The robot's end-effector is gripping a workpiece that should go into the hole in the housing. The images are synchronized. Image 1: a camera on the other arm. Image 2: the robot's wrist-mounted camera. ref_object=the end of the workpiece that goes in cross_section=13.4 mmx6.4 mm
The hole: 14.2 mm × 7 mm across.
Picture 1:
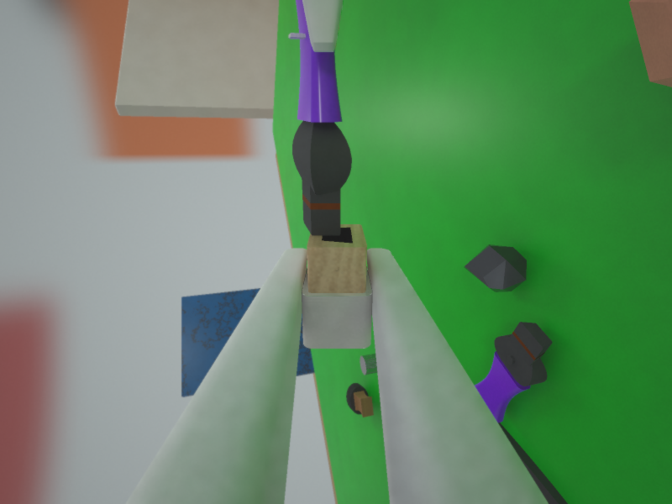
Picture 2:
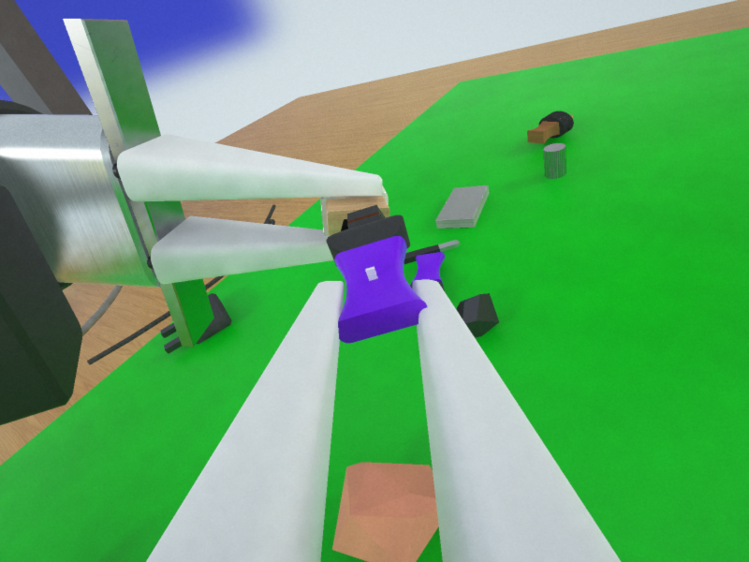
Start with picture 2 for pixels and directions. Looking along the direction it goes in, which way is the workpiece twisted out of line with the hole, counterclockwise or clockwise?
It's twisted 16° counterclockwise out of line.
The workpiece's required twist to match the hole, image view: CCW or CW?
CW
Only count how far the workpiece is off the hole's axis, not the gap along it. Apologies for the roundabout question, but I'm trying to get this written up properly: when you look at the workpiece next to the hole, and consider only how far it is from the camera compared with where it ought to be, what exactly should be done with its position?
Move it farther from the camera
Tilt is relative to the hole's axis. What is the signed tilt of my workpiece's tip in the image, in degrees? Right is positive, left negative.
4°
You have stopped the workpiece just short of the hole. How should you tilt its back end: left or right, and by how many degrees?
Right, 4°
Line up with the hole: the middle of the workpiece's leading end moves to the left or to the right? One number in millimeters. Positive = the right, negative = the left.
-3
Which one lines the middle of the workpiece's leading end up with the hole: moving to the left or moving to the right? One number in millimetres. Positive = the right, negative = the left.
-3
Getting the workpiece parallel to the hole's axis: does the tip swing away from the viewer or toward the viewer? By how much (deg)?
1 degree toward
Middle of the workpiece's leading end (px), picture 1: [320, 228]
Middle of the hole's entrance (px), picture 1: [337, 234]
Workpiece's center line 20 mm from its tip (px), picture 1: [318, 142]
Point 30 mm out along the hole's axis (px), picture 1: [337, 98]
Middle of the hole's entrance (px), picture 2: [359, 228]
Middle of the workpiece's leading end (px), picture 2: [364, 217]
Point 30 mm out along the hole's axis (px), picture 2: [373, 276]
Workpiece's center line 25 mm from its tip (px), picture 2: [371, 255]
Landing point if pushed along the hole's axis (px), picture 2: [364, 216]
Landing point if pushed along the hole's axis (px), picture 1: [320, 232]
